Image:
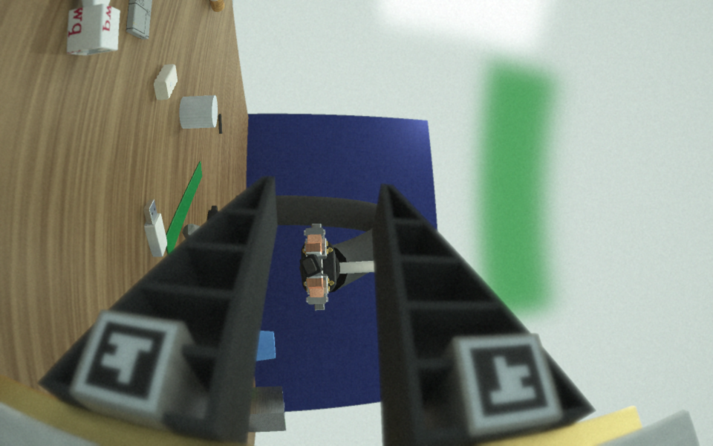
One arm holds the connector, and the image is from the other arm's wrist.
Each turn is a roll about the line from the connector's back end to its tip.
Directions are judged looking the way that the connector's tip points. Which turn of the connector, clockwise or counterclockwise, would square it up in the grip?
Counterclockwise
